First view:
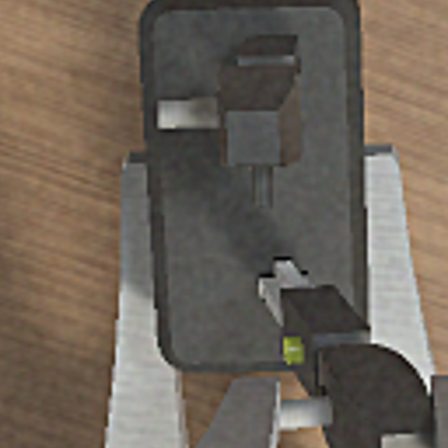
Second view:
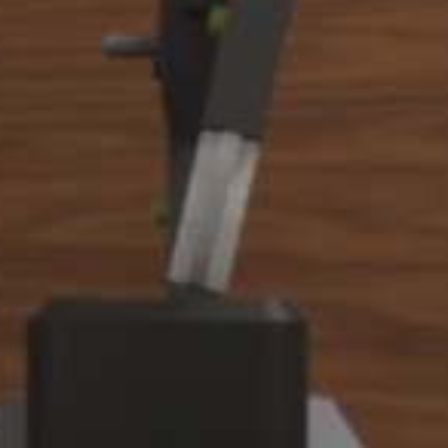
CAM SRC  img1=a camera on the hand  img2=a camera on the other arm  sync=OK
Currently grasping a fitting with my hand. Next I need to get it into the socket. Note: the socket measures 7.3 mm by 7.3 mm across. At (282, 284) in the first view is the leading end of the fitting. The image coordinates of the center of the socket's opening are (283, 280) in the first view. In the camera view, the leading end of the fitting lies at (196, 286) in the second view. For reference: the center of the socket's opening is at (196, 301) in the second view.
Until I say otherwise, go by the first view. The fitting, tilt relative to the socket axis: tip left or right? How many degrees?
12.6° left
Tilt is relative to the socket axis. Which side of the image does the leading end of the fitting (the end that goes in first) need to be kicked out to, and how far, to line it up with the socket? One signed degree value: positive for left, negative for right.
-12.6°
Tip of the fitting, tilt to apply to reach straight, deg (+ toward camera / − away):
2.2°
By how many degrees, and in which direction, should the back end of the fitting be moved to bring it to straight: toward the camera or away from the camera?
2.2°, away from the camera
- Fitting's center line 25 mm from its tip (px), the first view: (318, 334)
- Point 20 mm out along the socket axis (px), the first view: (277, 321)
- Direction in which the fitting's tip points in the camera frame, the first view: [-0.23, -0.23, 0.94]
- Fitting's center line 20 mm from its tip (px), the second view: (234, 120)
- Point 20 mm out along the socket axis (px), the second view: (197, 131)
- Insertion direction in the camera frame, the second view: [0.00, 1.00, -0.03]
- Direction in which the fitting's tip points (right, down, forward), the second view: [-0.22, 0.97, -0.03]
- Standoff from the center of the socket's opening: 0.0018 m
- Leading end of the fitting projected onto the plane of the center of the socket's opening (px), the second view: (196, 301)
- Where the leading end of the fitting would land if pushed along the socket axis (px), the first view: (283, 280)
